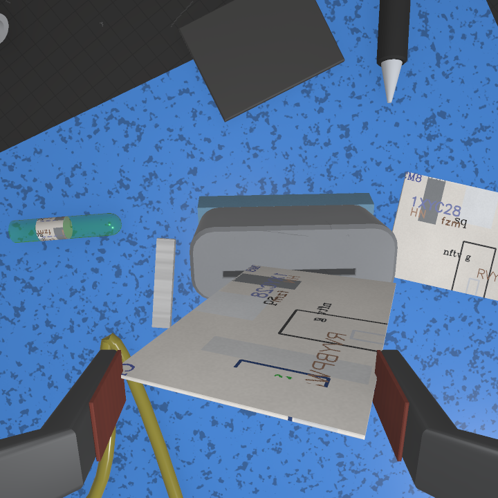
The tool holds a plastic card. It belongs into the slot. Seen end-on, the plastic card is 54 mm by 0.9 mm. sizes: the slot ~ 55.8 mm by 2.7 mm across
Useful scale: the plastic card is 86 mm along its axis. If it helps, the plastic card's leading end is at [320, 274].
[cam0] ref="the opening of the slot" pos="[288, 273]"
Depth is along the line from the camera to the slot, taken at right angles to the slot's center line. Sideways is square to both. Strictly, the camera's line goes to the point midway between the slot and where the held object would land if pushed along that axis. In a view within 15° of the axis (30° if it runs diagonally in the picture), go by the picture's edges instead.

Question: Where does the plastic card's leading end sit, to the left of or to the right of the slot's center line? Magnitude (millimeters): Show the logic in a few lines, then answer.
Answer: Leading end at [320, 274], slot at [288, 273]
Gap along the axis ≈ 19.8 mm
Pushed straight in, it lands at [312, 257]
Its miss has a component of 27.4 px right
Scale that way ≈ 2.4 px/mm
Offset = 27.4 / 2.4 = 11.4 mm
So: 11.4 mm right
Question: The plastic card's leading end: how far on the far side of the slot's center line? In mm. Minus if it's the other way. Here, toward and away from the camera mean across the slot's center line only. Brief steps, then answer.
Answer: Leading end at [320, 274], slot at [288, 273]
Gap along the axis ≈ 19.8 mm
Pushed straight in, it lands at [312, 257]
Its miss has a component of 7.5 px to the near side
Scale that way ≈ 2.23 px/mm
Offset = 7.5 / 2.23 = 3.4 mm
So: -3.4
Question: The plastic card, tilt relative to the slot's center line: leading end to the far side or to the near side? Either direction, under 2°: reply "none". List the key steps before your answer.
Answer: Leading end at [320, 274]
50 mm back along its center line: [279, 328]
If it were straight, that would be at [350, 343]
The difference has a component of 29.0 px to the near side
At about 3.32 px/mm, that's 29.0 / 3.32 = 8.7 mm
Its back end leans asin(8.7 / 50) = 10° that way, so its leading end points to the far side
So: Far side
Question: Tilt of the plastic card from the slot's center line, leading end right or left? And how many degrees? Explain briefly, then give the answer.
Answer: Leading end at [320, 274]
50 mm back along its center line: [279, 328]
If it were straight, that would be at [350, 343]
The difference has a component of 62.9 px left
At about 3.76 px/mm, that's 62.9 / 3.76 = 16.7 mm
Its back end leans asin(16.7 / 50) = 20° that way, so its leading end points right
So: 20° right
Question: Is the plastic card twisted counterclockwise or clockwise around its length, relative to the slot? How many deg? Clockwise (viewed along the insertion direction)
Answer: 1° clockwise
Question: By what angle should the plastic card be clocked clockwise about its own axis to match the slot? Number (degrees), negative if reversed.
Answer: -1
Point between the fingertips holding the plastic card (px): [248, 375]
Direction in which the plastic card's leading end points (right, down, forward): [0.37, -0.24, 0.90]
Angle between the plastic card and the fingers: 22°
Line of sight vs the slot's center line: 22°
